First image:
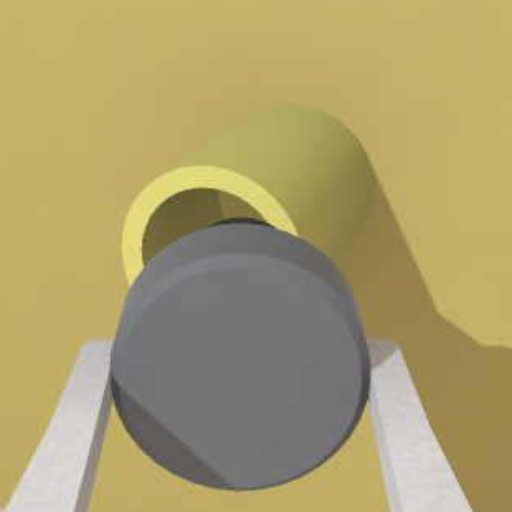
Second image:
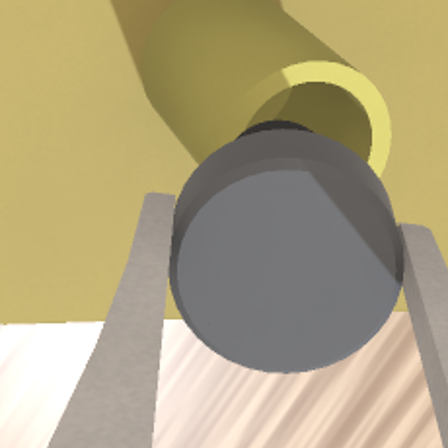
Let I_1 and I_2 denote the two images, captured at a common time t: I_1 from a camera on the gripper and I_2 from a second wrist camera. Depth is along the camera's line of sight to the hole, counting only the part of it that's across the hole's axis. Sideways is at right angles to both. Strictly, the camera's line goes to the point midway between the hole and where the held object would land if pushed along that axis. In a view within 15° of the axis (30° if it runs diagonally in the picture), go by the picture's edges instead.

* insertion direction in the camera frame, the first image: [0.34, -0.26, 0.90]

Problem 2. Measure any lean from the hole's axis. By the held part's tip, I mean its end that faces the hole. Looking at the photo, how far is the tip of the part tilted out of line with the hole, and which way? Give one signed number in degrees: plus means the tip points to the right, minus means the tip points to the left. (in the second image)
13°

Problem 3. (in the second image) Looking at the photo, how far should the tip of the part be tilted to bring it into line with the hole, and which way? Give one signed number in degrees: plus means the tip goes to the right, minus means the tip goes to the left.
-13°

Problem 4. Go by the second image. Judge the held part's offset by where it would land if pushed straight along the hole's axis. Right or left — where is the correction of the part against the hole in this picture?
Right

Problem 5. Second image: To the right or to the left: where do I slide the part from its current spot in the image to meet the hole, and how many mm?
To the right, 4.6 mm

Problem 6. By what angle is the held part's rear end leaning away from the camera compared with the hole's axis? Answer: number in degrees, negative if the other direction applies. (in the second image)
-15
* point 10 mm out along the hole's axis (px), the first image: (179, 289)
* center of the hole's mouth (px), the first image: (210, 260)
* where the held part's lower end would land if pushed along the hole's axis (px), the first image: (254, 259)
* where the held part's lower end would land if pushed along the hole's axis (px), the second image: (264, 157)
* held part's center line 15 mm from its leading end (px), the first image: (240, 324)
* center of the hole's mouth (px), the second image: (306, 149)
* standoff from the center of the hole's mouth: 4.7 mm
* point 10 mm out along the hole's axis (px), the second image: (337, 181)
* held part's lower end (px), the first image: (241, 272)
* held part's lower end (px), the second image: (277, 171)
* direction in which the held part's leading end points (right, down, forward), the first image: [0.00, -0.28, 0.96]
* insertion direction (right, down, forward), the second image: [-0.34, -0.29, 0.89]
